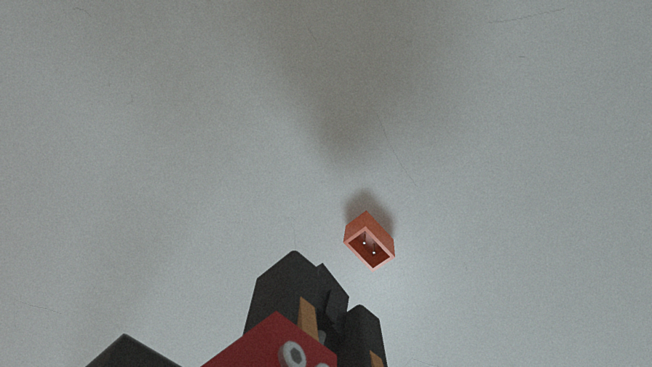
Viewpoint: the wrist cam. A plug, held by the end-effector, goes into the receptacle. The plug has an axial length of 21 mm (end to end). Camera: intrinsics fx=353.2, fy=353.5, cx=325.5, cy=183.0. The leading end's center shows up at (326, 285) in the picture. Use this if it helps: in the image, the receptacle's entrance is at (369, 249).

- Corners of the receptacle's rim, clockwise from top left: (347, 243), (365, 230), (390, 256), (372, 268)
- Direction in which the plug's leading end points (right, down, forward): [0.16, -0.28, 0.95]
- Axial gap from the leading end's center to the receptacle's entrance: 28.3 mm
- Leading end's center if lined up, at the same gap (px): (367, 296)
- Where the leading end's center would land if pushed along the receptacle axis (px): (334, 240)
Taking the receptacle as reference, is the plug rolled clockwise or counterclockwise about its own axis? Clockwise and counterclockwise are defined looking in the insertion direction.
Clockwise
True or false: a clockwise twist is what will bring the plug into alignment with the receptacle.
False
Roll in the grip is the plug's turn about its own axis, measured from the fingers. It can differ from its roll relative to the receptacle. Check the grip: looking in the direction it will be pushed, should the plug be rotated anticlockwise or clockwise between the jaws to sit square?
It should be rotated anticlockwise between the jaws.
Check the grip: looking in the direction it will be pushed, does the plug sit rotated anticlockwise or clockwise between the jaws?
It sits rotated clockwise between the jaws.
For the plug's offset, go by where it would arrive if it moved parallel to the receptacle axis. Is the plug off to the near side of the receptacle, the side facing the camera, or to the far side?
near
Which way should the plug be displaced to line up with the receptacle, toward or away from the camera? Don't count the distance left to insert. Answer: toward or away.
away
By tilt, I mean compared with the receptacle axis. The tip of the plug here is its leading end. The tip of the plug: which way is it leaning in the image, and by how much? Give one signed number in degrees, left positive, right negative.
-2°
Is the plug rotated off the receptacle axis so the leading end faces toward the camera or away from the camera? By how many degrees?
Away, 6 degrees
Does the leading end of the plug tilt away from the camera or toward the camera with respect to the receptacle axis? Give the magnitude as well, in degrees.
Away, 6 degrees
